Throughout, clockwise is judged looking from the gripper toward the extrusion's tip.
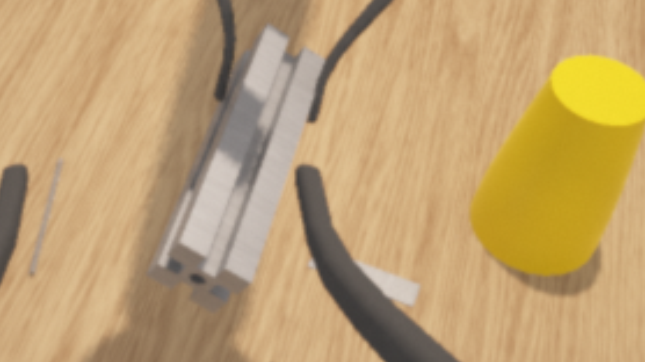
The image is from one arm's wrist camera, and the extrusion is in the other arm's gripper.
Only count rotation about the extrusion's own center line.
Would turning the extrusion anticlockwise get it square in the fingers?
No

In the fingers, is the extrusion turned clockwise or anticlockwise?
Anticlockwise
